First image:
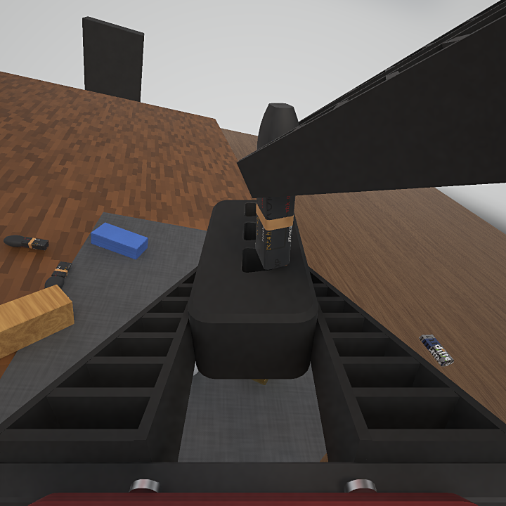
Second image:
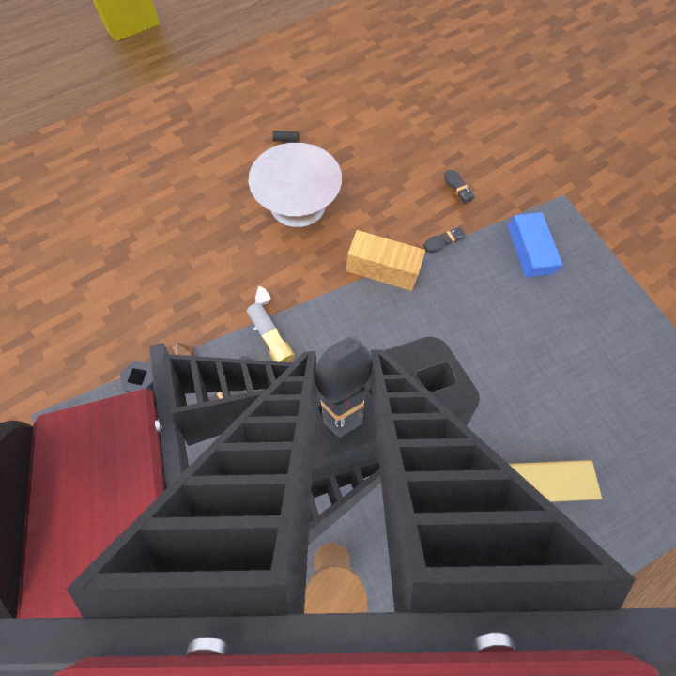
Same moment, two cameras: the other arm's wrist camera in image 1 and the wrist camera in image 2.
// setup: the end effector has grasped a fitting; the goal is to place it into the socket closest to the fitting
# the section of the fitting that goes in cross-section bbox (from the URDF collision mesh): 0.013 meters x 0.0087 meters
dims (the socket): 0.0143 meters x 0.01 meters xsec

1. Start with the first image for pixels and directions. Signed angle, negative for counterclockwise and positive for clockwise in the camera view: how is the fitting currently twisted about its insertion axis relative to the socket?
-12.4°
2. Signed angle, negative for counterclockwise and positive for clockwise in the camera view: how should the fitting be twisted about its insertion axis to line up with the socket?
12.4°
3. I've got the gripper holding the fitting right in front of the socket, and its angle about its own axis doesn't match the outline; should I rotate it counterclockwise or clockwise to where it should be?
Rotate it 12.4° clockwise.
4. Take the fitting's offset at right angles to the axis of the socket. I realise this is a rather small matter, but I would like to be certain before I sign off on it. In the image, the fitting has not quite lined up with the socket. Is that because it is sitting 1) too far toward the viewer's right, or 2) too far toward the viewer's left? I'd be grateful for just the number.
1
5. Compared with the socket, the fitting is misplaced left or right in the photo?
Right
